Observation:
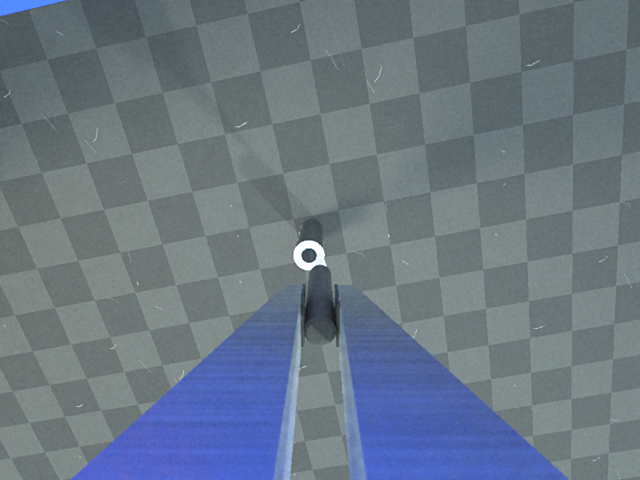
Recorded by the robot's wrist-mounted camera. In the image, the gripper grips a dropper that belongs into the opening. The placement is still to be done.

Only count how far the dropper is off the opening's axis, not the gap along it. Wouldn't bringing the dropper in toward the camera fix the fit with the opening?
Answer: No
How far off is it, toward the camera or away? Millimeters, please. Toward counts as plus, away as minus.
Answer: +4 mm
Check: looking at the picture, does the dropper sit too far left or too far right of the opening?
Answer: Too far right
